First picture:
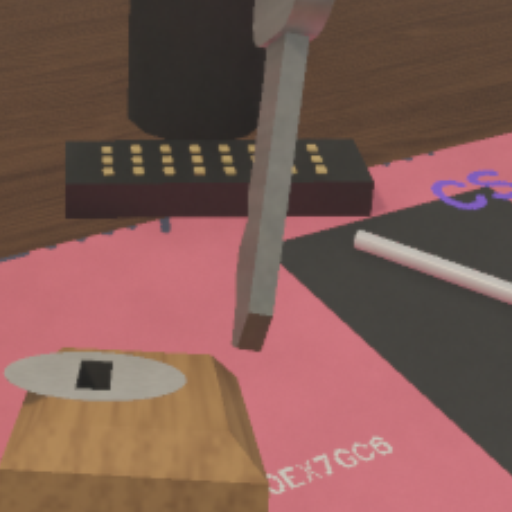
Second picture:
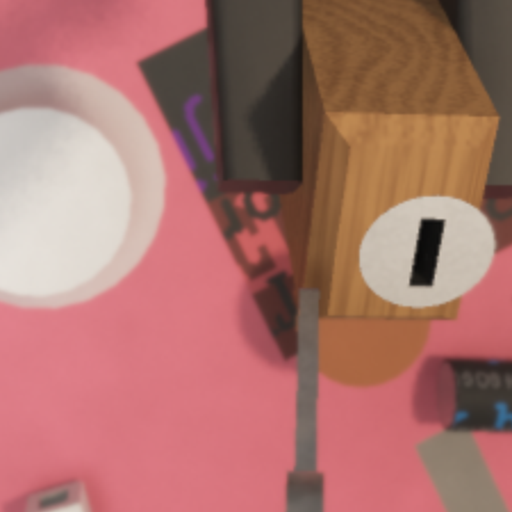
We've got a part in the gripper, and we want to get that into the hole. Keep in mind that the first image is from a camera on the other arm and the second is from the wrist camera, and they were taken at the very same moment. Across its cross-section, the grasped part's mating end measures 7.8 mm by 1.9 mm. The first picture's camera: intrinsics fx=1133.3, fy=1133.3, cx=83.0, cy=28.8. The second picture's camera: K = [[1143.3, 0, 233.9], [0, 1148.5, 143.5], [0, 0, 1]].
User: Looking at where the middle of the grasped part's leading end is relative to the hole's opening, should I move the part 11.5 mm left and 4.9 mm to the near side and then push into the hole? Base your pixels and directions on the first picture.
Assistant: No. Swing the part's tail end 7° left and 8° to the near side, pivoting on its tip. Roll it 5° clockwise, as seen from its tail end. Then make that move, and guide it straight in.
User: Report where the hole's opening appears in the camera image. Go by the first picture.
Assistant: (94,375)
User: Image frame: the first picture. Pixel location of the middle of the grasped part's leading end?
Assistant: (245,348)
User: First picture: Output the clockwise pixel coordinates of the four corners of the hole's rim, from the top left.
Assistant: (81,360), (113,361), (109,391), (74,389)
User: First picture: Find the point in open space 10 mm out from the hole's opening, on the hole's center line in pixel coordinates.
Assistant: (99,241)
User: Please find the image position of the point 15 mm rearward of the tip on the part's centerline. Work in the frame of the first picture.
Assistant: (271,160)
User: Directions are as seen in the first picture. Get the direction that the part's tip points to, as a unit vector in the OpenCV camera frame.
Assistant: [-0.16, 0.97, -0.17]
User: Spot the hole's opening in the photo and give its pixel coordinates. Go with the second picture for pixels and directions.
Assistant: (426,252)
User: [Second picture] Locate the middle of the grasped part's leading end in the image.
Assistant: (309,296)
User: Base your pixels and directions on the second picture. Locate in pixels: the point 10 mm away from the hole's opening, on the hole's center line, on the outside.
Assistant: (448,317)
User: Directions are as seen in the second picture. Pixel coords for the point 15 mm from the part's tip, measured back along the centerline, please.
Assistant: (306,417)
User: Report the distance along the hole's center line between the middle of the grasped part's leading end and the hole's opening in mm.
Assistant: 1.5 mm
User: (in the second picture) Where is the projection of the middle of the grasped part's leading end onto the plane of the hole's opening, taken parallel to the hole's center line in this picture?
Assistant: (307,287)
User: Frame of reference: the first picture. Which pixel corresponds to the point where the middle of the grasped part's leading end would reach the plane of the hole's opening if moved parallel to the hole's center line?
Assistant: (245,367)
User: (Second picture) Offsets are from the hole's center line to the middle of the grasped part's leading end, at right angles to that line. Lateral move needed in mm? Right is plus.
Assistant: 12.5 mm
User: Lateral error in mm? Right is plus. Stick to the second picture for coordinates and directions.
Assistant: -12.5 mm
